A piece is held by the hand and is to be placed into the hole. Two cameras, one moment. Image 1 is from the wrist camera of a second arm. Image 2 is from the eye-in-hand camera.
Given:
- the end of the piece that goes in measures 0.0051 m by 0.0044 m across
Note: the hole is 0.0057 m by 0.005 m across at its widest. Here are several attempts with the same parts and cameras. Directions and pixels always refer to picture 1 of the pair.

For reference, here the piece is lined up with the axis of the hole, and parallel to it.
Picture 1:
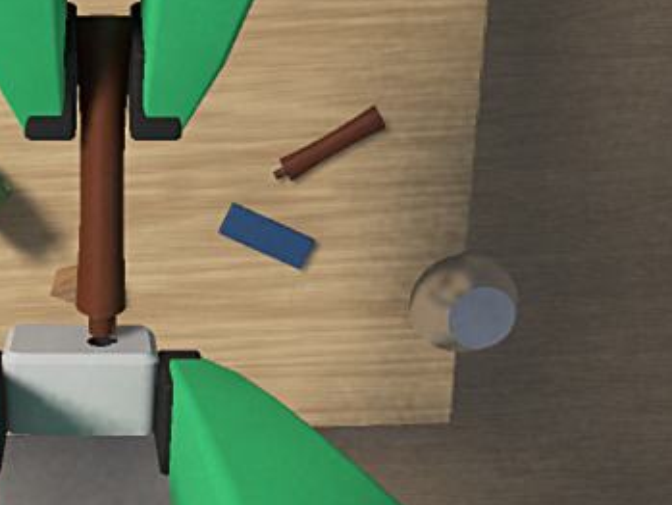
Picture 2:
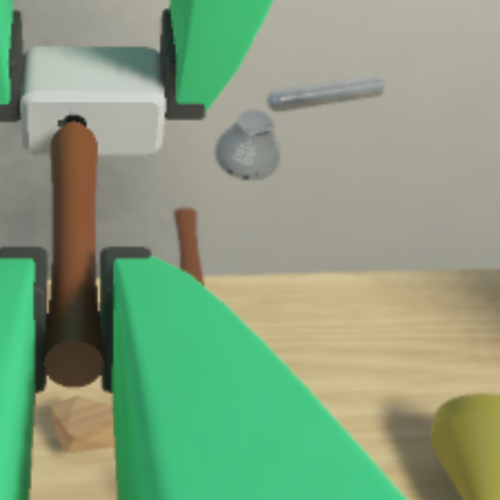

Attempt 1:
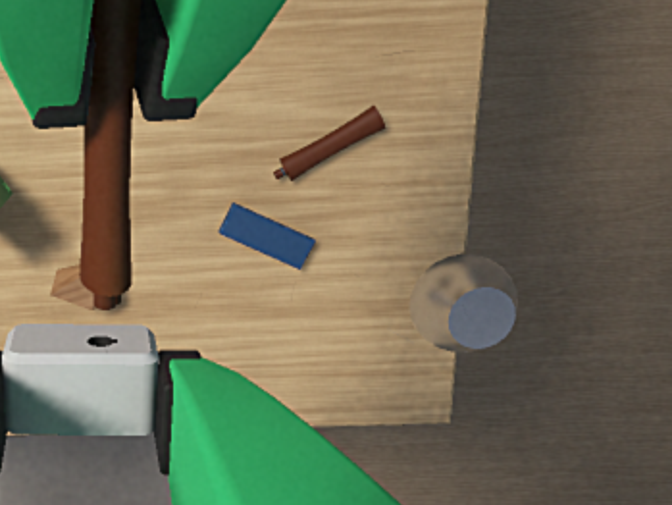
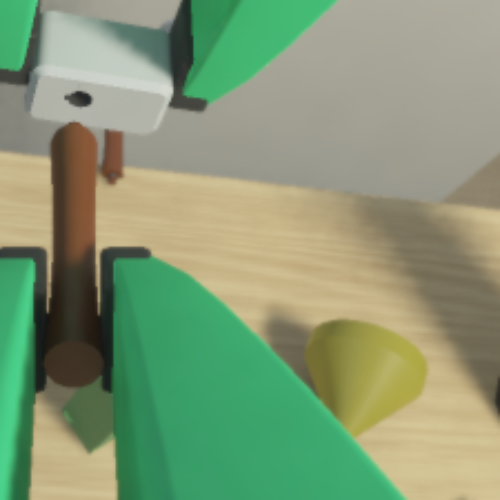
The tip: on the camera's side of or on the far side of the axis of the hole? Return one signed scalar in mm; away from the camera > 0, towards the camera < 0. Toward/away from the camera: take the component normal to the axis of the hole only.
1.0
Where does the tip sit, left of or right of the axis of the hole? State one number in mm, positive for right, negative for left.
0.8
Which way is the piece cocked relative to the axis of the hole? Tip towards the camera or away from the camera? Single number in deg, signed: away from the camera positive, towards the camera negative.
11

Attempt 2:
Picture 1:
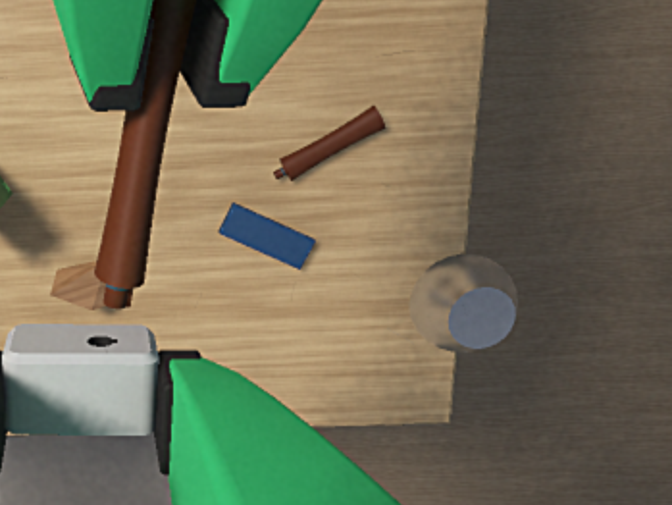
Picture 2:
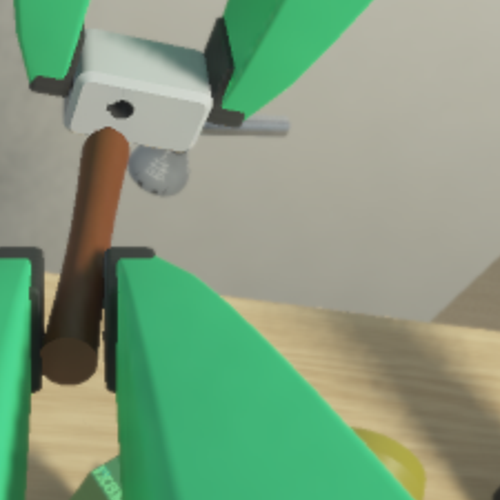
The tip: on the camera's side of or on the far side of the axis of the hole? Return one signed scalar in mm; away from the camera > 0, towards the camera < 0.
1.5
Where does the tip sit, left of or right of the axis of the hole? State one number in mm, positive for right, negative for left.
2.5
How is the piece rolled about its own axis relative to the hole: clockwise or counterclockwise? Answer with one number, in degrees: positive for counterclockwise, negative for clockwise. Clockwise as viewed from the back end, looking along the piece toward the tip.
2
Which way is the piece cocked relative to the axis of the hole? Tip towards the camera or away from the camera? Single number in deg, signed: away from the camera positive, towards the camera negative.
-1

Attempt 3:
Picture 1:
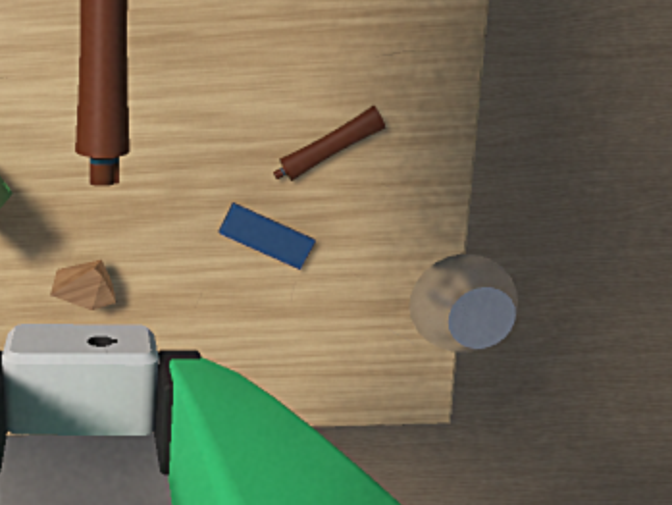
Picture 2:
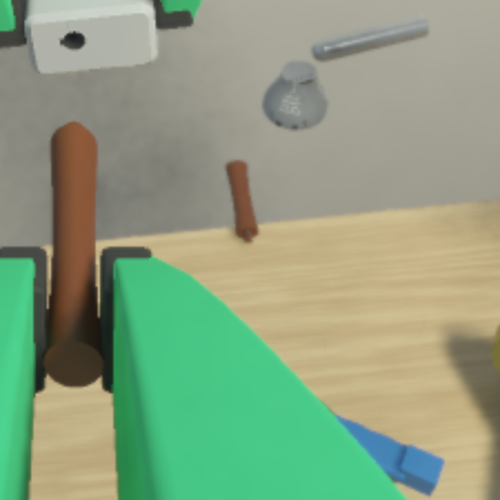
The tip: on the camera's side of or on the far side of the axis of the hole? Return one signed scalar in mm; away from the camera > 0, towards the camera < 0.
-0.2
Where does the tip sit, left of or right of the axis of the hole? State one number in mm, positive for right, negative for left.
0.0
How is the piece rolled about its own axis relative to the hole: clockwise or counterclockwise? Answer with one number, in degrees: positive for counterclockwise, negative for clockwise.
0
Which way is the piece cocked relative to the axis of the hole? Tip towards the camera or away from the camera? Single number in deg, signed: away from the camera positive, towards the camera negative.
0

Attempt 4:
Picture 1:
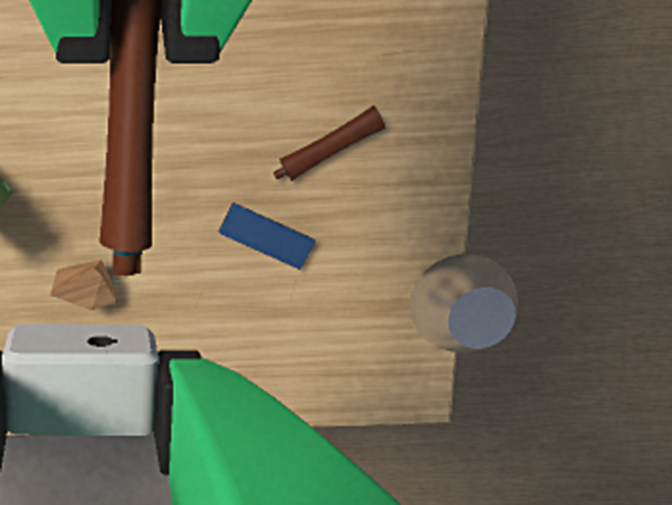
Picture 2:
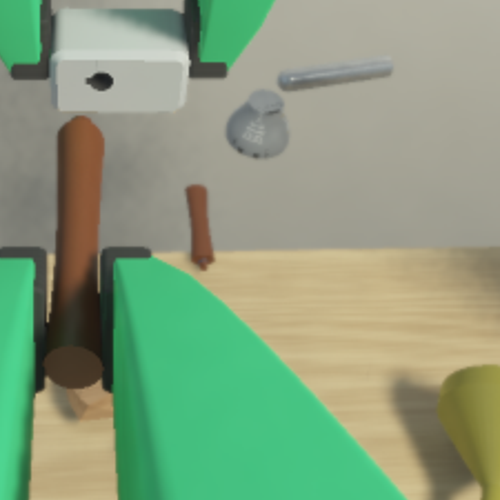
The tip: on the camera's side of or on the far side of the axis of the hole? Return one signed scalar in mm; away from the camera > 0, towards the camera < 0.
-0.7
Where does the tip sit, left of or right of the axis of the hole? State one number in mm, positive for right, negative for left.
4.2
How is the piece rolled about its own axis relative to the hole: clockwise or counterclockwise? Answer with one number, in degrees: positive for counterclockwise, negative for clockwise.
5
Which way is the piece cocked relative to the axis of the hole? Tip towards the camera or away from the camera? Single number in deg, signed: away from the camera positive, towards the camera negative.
-2

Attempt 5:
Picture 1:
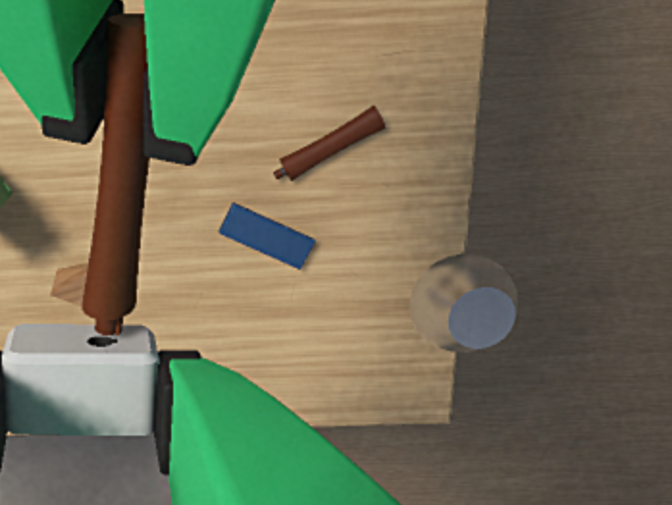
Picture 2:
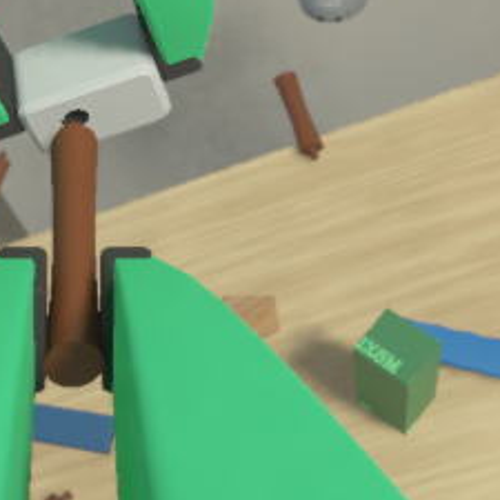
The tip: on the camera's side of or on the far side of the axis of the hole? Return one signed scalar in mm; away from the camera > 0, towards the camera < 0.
0.7
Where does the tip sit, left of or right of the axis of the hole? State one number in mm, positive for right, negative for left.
1.0
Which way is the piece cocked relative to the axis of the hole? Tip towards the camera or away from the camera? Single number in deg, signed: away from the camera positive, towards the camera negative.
9
